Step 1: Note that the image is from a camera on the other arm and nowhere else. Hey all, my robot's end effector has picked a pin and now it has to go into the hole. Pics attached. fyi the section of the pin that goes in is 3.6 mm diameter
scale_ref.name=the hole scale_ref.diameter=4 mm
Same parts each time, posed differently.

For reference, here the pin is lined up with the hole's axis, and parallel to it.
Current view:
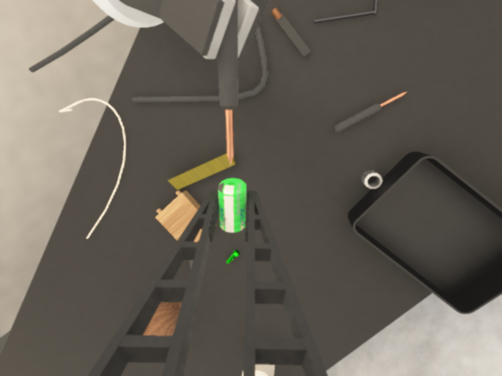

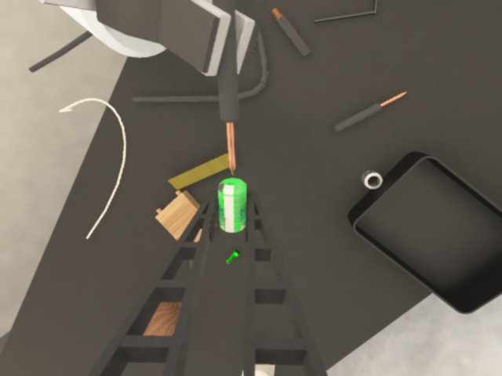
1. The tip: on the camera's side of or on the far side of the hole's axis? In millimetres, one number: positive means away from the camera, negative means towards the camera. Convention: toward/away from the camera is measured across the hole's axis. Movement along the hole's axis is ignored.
-0.8
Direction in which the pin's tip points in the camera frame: [0.01, 0.88, 0.48]

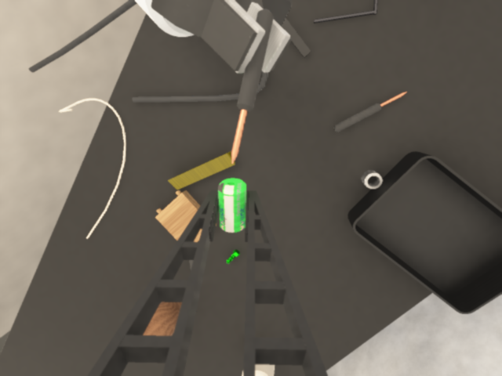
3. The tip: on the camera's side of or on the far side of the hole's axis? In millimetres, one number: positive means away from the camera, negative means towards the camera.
-0.7
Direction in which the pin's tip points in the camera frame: [-0.22, 0.98, -0.01]

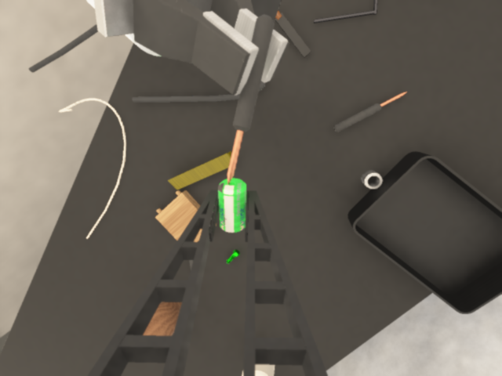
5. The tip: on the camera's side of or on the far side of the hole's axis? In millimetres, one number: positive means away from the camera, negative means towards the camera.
-4.7
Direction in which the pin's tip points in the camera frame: [-0.23, 0.96, 0.18]

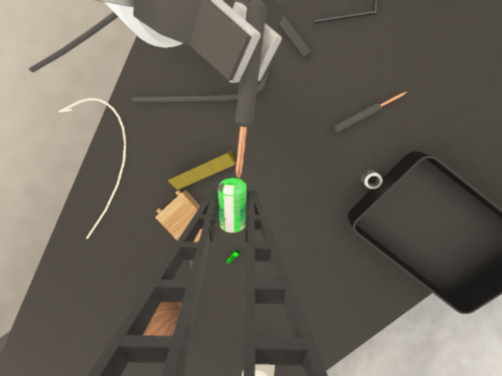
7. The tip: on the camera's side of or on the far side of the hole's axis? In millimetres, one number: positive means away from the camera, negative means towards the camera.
-1.2
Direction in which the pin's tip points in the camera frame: [-0.12, 0.94, 0.31]
